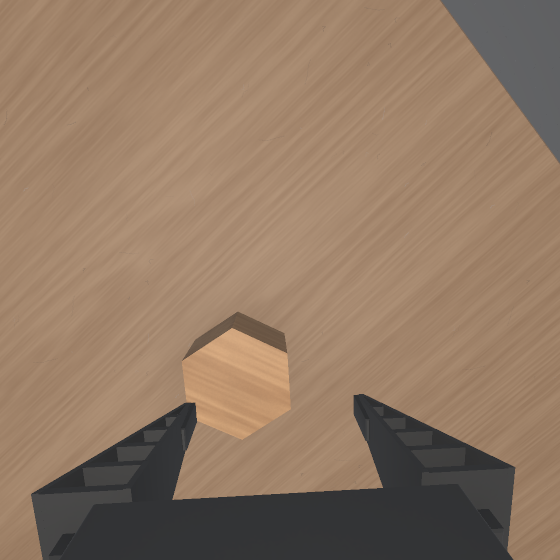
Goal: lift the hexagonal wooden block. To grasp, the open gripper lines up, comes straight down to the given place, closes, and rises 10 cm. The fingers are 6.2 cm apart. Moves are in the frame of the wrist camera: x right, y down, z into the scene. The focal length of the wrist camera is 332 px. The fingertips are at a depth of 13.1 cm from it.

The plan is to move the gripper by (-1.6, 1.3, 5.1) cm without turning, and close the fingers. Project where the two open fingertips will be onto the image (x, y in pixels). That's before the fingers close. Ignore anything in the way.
(190, 397) and (303, 392)

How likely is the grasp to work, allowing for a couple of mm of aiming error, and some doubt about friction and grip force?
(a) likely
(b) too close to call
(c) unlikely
a

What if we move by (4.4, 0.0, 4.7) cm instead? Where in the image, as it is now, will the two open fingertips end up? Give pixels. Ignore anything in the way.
(301, 376) and (415, 371)

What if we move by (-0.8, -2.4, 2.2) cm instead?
(190, 340) and (325, 334)
